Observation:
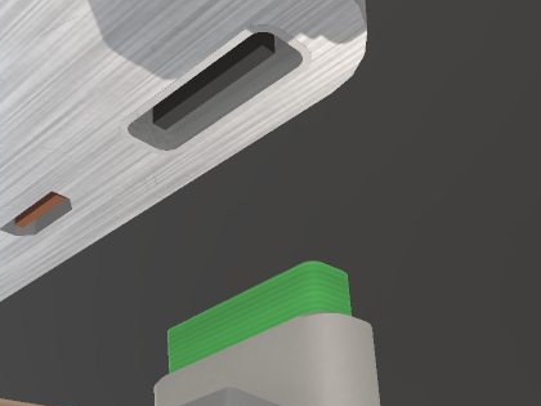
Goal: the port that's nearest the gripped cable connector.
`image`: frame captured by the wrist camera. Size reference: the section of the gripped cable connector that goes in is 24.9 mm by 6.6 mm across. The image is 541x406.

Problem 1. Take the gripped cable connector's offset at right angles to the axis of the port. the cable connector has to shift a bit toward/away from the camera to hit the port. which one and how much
toward, 2.1 mm
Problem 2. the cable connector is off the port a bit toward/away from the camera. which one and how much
away, 2.1 mm
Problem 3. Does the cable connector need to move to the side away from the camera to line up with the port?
No
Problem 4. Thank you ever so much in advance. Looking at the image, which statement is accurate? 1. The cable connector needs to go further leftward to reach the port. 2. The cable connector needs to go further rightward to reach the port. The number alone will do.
1
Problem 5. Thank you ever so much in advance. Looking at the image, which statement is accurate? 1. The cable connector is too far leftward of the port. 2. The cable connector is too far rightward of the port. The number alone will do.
2
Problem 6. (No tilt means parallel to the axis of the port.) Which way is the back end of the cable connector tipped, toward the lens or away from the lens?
Away from the lens
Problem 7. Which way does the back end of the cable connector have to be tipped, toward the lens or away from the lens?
Toward the lens
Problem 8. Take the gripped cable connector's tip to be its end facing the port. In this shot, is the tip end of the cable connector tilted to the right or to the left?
It's tilted to the left.
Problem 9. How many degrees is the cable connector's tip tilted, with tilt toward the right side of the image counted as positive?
-2°
